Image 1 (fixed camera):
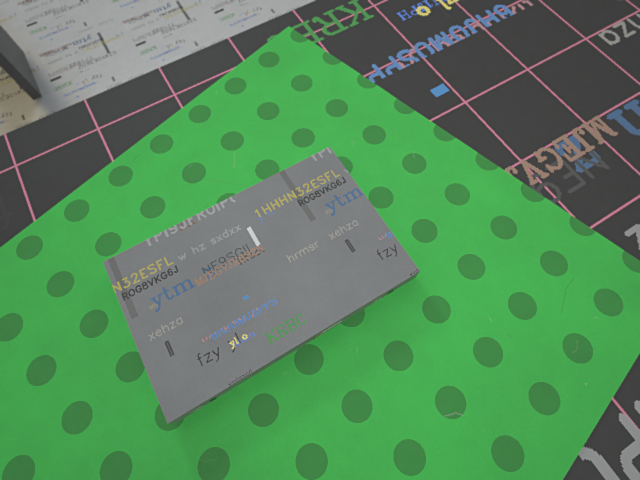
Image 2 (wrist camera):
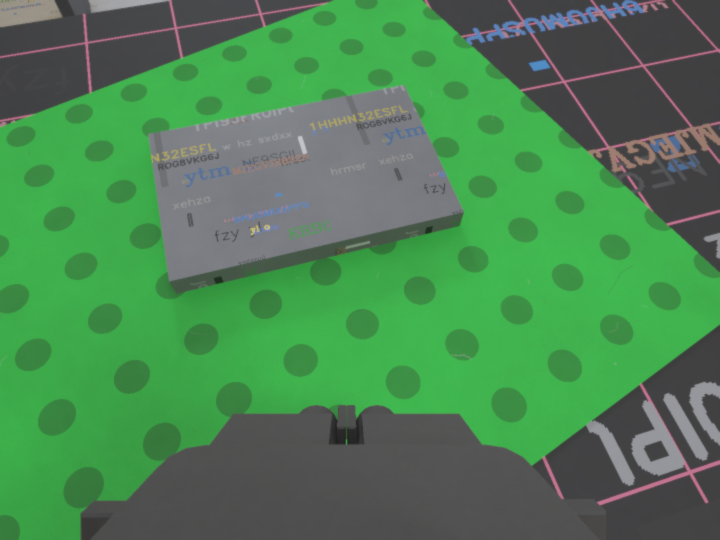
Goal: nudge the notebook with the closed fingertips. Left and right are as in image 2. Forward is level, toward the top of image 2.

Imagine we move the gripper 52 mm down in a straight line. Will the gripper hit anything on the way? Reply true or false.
false
